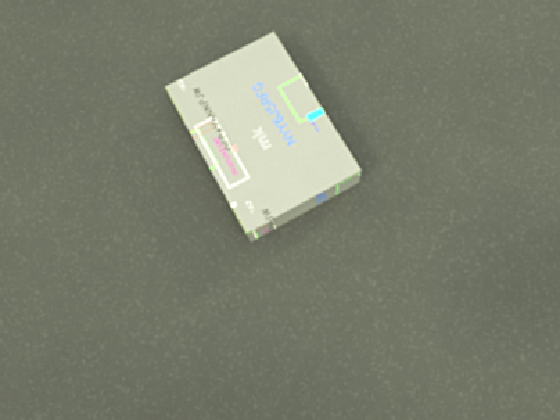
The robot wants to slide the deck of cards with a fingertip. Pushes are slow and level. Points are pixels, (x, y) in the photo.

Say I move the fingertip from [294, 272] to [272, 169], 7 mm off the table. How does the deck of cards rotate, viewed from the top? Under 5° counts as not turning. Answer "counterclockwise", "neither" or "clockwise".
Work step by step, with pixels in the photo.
In the photo, it goes mostly up.
The center of mass is at [262, 134].
The push's line passes through the center of mass.
Pushing up, through the center of mass, slides it with almost no turn.
Answer: neither
